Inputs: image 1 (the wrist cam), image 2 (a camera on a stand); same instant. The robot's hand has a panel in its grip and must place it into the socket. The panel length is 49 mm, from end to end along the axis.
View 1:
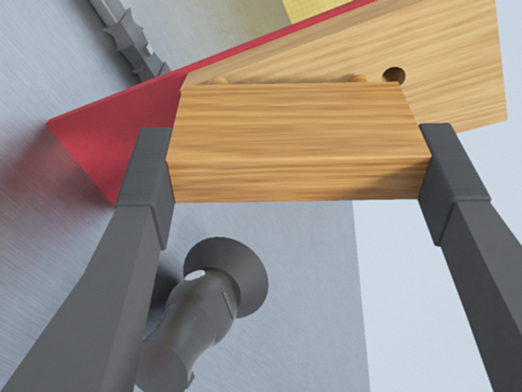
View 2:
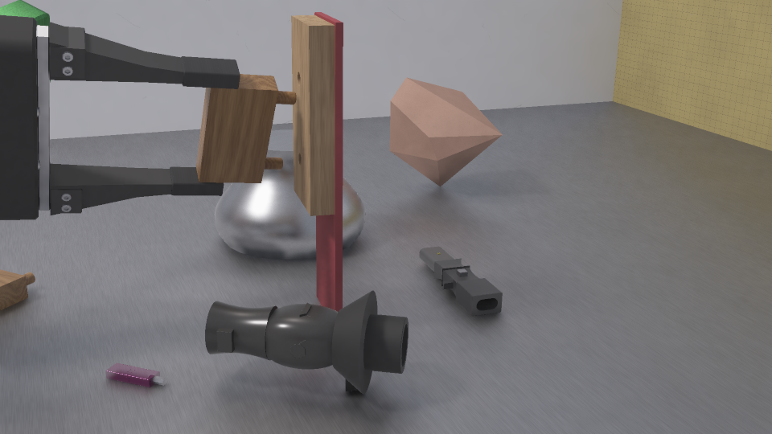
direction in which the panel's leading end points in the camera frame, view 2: [0.94, 0.00, 0.35]
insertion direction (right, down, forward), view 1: [0.11, -0.67, 0.74]
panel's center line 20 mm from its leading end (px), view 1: (291, 117)
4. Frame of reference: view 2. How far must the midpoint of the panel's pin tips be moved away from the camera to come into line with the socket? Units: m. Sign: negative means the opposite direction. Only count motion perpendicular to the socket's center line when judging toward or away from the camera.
-0.0139
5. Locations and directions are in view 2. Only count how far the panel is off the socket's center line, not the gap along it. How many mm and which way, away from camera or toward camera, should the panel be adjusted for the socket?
13.9 mm toward the camera.
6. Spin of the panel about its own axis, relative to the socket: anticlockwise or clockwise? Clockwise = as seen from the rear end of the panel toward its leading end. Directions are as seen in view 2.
clockwise
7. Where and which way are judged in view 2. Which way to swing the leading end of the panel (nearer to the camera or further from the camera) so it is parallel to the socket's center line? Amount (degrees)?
5° nearer
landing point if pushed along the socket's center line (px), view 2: (295, 131)
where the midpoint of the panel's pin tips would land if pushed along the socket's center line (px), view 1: (288, 78)
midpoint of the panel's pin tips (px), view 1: (287, 84)
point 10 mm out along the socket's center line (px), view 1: (326, 114)
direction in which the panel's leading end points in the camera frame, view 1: [0.00, -0.68, 0.73]
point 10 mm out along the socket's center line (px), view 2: (282, 120)
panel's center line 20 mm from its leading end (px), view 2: (254, 130)
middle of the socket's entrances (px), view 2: (299, 119)
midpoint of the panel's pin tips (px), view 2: (288, 131)
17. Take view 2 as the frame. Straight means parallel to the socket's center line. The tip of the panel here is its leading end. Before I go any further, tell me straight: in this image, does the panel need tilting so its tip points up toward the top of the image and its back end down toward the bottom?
Yes
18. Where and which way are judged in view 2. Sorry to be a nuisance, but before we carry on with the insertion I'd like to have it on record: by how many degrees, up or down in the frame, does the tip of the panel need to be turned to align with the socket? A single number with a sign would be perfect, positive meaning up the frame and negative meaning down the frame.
+5°
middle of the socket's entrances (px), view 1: (326, 99)
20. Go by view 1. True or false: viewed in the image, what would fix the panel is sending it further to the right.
True
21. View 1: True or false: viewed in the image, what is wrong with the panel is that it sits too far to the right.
False
